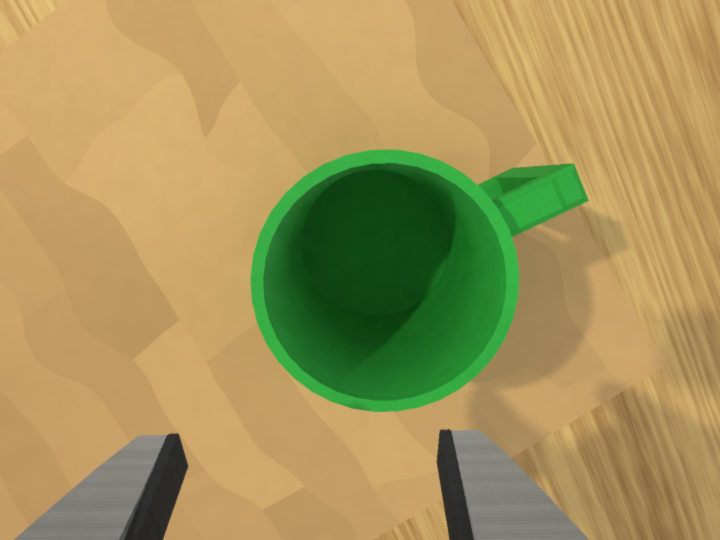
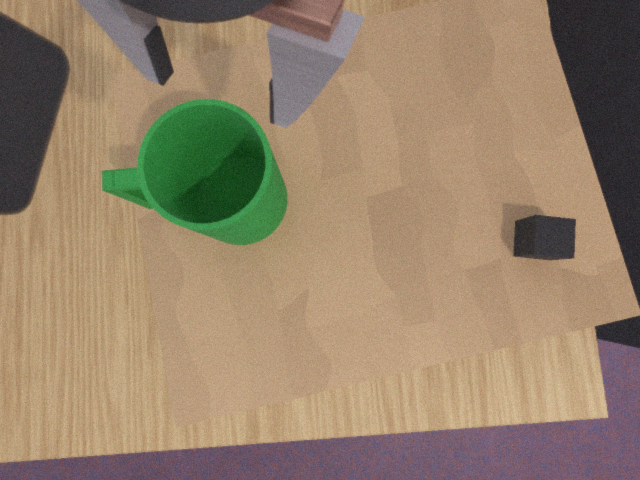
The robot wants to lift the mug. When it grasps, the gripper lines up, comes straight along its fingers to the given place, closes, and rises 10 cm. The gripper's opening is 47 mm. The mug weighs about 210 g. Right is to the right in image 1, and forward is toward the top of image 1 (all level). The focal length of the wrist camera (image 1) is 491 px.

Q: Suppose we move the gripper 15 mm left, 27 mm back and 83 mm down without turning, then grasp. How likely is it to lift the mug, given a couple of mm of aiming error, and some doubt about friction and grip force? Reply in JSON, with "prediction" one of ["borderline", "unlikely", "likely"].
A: {"prediction": "unlikely"}
